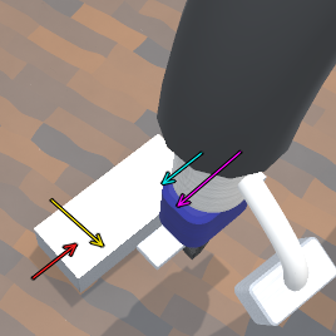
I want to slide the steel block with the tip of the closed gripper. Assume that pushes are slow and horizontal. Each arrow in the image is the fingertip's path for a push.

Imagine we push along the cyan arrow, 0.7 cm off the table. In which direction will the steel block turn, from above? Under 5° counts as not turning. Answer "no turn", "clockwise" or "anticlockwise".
no turn
